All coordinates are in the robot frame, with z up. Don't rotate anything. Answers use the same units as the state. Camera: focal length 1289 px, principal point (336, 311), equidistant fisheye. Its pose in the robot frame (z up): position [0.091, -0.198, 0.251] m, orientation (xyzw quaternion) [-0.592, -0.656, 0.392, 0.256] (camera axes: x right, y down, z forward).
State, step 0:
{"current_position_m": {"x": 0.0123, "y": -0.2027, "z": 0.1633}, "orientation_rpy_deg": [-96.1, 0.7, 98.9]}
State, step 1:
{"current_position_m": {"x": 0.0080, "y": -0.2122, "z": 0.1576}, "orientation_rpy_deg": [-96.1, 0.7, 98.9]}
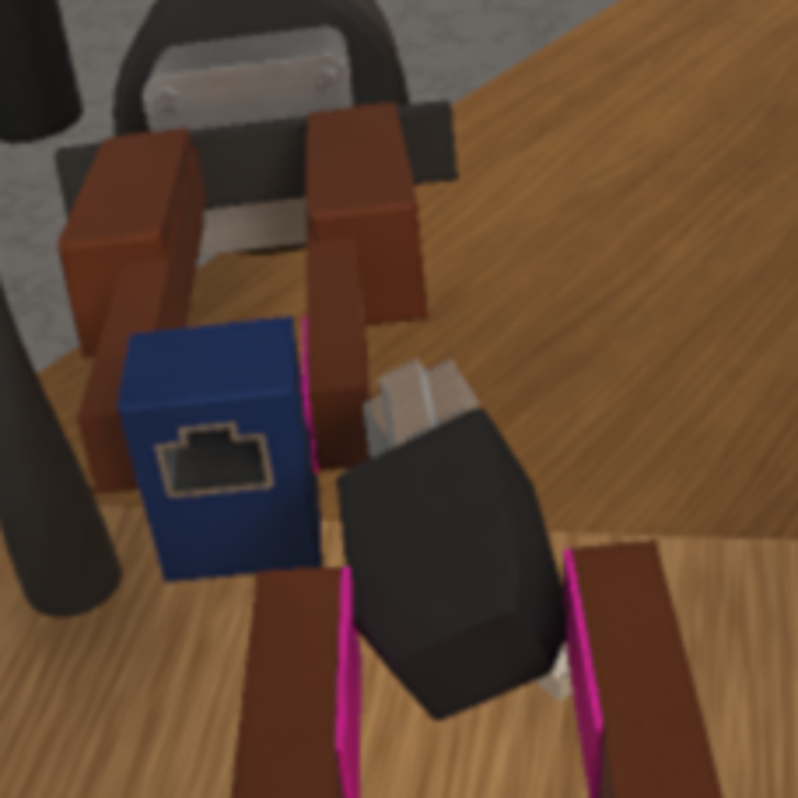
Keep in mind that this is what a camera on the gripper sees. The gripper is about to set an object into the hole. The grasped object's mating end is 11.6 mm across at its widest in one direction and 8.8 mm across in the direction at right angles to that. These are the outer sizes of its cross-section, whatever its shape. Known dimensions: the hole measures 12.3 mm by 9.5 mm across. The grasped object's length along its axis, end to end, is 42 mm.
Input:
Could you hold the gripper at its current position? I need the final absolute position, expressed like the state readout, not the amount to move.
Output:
{"x": 0.0080, "y": -0.2122, "z": 0.1576}
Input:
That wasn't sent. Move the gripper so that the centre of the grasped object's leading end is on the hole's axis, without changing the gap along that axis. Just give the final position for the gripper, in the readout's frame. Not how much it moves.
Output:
{"x": 0.0139, "y": -0.2378, "z": 0.1479}
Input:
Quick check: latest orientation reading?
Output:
[-96.1, 0.7, 98.9]
